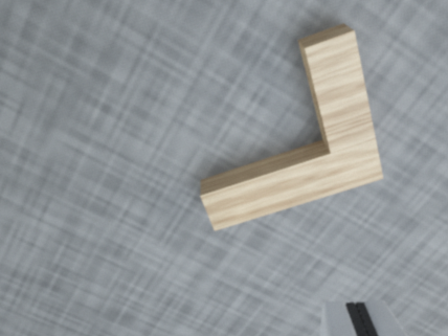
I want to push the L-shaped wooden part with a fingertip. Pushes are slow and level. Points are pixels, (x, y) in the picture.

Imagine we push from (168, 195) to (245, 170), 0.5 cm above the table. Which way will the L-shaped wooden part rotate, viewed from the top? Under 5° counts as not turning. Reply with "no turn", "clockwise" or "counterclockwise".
no turn
